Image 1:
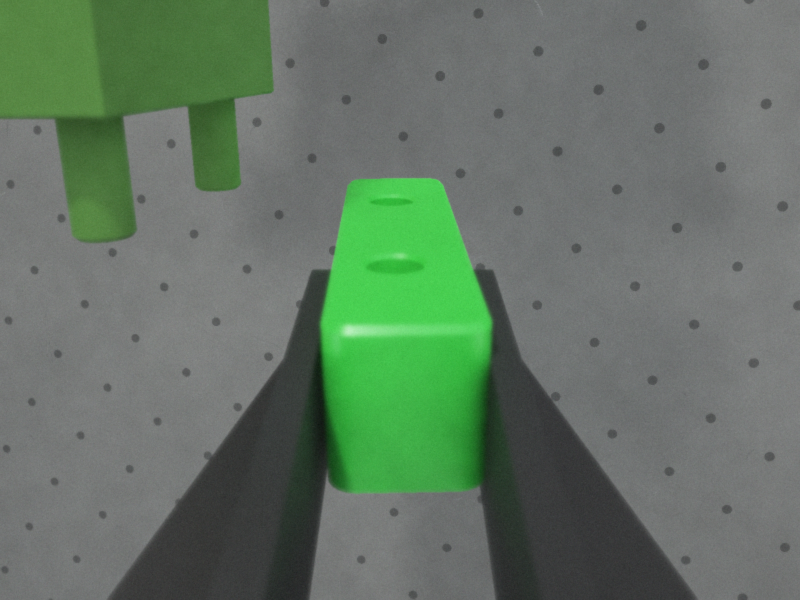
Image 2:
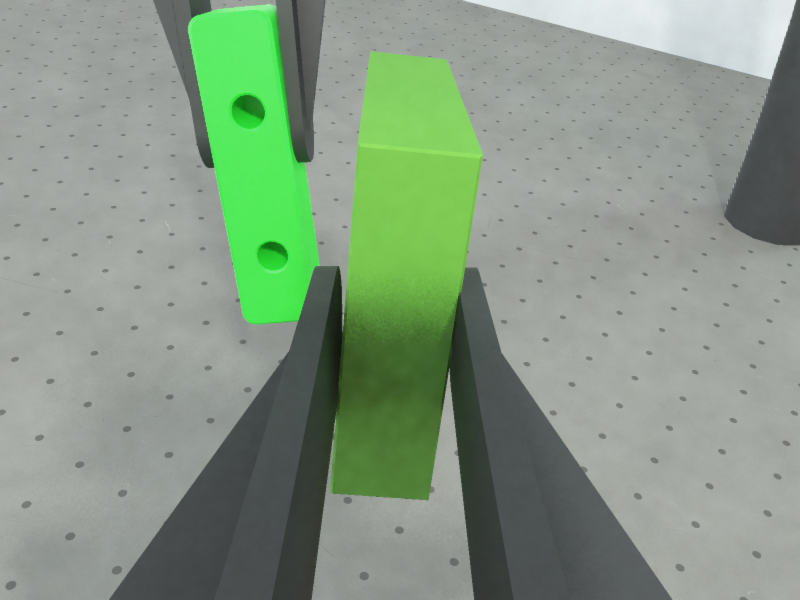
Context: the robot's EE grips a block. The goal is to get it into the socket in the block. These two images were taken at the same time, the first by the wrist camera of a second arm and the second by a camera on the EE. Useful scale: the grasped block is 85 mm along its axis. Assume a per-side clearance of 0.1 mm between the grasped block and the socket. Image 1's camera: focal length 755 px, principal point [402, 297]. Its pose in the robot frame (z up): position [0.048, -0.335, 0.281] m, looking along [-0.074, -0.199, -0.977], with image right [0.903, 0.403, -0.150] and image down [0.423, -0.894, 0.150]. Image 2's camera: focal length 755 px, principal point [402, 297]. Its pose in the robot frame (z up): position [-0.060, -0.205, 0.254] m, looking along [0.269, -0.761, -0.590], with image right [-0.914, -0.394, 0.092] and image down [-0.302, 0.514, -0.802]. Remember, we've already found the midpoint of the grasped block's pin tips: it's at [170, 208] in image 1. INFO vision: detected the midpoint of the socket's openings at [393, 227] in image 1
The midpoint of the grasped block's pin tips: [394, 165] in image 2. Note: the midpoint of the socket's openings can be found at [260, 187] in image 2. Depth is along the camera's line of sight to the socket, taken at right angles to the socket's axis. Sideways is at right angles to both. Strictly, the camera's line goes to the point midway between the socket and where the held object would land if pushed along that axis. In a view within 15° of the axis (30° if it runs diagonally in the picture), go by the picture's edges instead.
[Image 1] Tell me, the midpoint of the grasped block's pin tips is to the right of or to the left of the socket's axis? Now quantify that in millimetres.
34 mm left

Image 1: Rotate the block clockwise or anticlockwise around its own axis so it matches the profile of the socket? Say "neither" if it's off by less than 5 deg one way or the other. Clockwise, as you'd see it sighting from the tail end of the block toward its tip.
anticlockwise

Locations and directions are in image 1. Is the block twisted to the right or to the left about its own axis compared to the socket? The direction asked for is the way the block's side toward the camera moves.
left

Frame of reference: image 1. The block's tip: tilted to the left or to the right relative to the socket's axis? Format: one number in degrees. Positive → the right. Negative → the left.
0

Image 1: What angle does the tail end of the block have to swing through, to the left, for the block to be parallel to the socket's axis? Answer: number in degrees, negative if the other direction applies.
0

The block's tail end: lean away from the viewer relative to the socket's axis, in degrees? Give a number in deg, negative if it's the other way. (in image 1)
3

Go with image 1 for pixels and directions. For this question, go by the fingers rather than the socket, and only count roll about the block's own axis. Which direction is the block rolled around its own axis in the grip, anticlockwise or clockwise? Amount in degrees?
5 deg clockwise
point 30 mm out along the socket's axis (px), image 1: [391, 30]
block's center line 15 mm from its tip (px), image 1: [159, 108]
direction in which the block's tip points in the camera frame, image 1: [0.01, 0.95, 0.31]
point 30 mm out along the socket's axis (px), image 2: [236, 226]
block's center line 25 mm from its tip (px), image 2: [395, 201]
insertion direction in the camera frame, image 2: [0.00, -0.41, 0.91]
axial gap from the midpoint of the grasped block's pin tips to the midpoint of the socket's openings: 4 mm
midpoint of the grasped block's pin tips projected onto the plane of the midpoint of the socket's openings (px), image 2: [394, 161]
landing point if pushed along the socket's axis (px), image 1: [173, 235]
